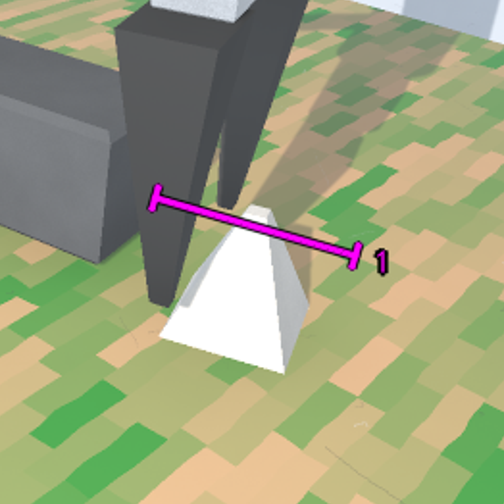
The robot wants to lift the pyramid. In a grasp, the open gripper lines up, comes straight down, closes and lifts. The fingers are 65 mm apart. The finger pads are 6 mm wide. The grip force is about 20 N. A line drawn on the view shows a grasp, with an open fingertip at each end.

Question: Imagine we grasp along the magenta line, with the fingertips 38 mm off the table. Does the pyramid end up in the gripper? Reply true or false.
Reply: true
